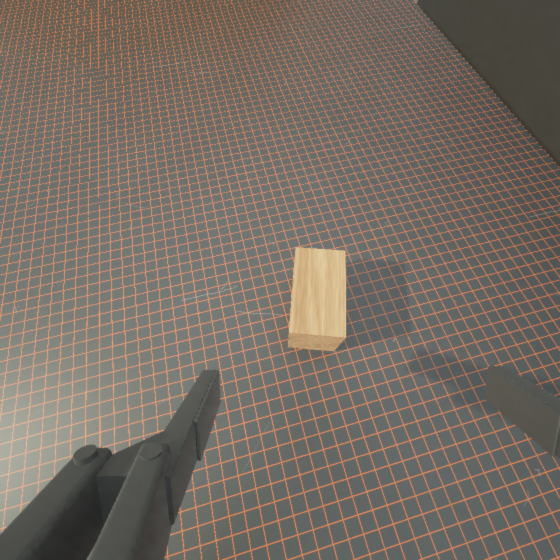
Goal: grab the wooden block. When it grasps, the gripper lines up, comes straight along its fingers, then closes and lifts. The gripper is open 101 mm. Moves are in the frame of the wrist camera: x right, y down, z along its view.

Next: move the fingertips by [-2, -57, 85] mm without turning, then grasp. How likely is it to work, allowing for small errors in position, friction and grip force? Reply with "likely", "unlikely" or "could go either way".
likely

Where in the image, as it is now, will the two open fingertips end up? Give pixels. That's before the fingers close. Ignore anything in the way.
[244, 255] and [393, 253]

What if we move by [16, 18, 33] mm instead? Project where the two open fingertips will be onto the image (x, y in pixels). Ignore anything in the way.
[265, 397] and [469, 395]

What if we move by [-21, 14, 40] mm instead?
[196, 384] and [390, 382]

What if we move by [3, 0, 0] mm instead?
[228, 385] and [493, 382]

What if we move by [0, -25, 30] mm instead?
[232, 311] and [441, 308]

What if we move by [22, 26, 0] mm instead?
[276, 455] and [542, 451]

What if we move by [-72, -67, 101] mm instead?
[149, 243] and [287, 241]

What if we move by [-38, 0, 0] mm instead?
[120, 385] and [385, 382]

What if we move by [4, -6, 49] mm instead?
[245, 343] and [429, 340]
